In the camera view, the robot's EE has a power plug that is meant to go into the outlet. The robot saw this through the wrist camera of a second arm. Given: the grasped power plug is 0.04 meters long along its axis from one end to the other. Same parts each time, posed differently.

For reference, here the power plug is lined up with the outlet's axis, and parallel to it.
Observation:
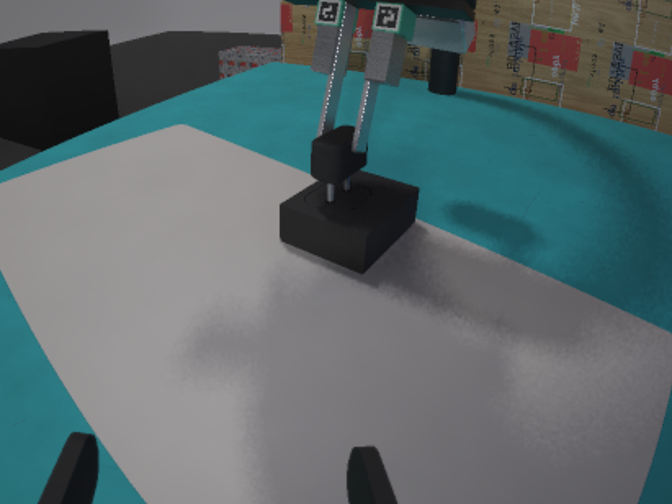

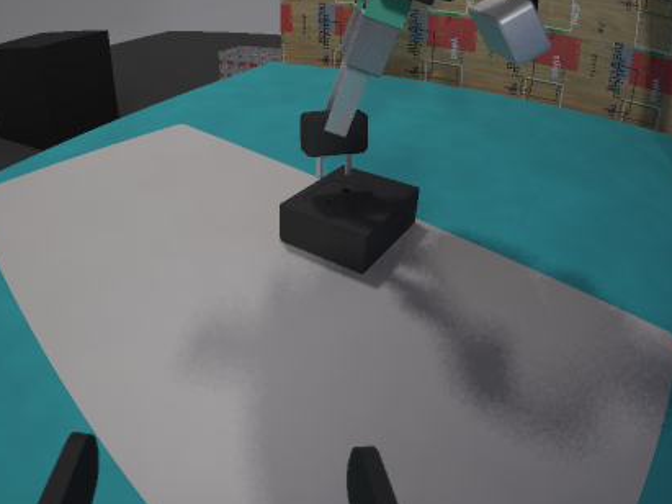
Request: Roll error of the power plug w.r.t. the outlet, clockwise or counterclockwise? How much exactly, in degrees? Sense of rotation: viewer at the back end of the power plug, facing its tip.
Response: Clockwise, 41 degrees
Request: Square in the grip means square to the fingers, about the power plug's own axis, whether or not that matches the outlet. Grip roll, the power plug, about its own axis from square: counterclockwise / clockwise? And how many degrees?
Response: Counterclockwise, 14 degrees
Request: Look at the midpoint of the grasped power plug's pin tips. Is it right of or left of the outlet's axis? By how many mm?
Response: Left, 3.4 mm
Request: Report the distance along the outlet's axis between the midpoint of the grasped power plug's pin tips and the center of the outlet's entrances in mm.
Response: 11.3 mm

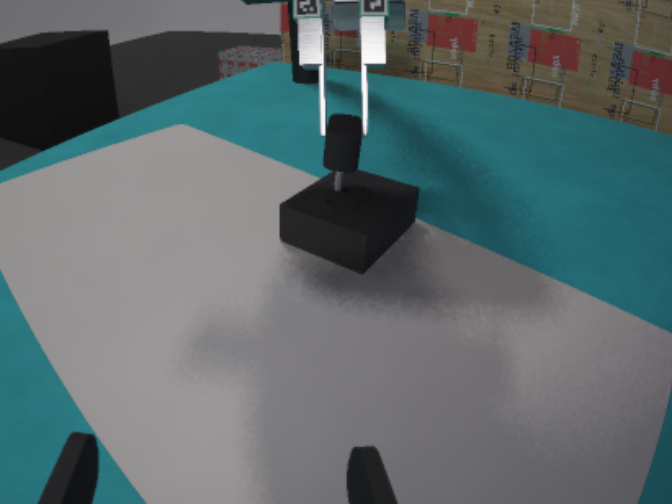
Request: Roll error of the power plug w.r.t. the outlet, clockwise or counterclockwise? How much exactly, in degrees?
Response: Counterclockwise, 28 degrees
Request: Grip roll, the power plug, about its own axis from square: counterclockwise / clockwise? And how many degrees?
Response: 0 degrees
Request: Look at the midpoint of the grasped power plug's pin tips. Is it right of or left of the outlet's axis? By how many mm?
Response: Left, 0.5 mm
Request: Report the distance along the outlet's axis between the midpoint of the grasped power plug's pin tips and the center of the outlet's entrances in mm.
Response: 6.0 mm

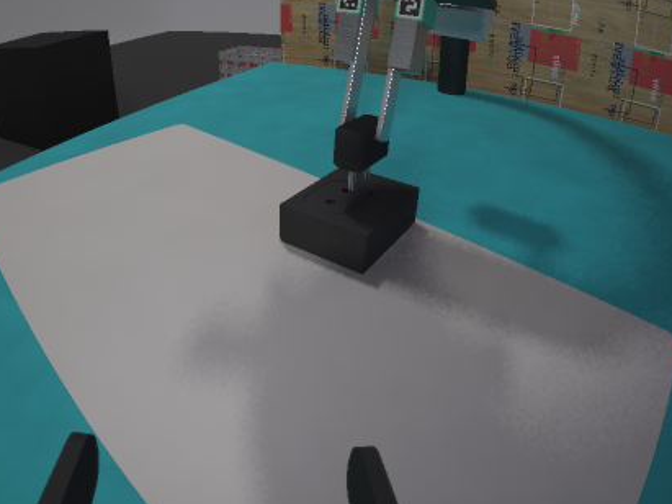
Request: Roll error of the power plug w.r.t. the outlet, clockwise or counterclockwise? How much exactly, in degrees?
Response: 0 degrees
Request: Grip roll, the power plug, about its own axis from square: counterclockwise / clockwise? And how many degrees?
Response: 0 degrees
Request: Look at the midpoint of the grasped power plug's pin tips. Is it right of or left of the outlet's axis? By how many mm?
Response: Right, 12.3 mm
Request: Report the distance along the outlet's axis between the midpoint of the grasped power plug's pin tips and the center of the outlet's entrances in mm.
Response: 7.6 mm
